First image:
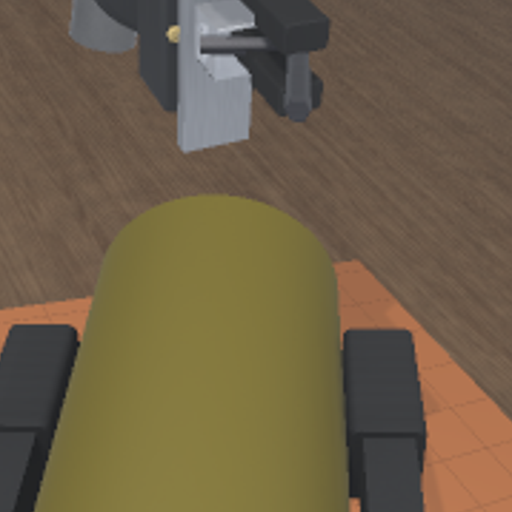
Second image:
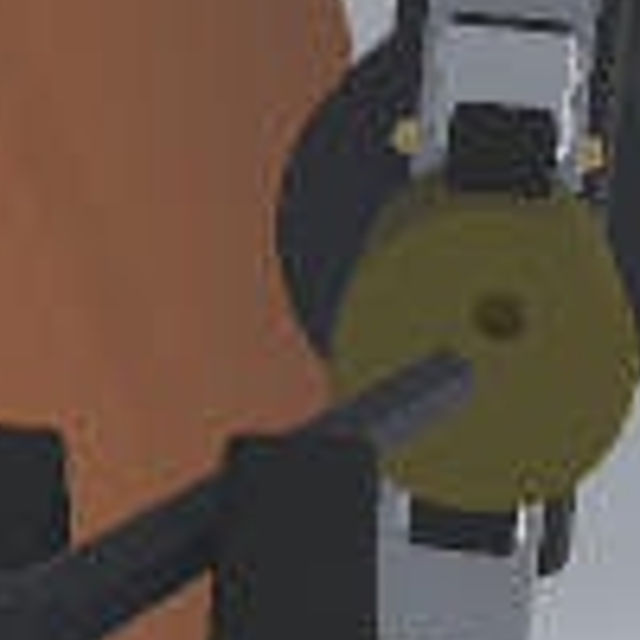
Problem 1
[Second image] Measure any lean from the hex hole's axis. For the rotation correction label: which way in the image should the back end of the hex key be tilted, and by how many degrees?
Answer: Right, 15°

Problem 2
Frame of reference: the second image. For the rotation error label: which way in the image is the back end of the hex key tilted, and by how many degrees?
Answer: Left, 15°

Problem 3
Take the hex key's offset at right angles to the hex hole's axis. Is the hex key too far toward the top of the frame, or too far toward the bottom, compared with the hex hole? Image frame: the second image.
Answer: Too far toward the top

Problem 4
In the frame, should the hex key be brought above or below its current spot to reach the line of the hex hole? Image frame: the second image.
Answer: Below

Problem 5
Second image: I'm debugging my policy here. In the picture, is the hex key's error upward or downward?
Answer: Upward

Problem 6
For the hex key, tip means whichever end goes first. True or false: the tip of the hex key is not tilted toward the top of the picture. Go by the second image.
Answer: True

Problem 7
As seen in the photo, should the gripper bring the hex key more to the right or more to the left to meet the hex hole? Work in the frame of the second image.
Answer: It should bring it more to the right.

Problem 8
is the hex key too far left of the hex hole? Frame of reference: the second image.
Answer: yes

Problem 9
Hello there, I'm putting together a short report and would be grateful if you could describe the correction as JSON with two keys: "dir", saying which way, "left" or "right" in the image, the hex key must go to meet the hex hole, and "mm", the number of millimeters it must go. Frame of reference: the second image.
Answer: {"dir": "right", "mm": 4.4}
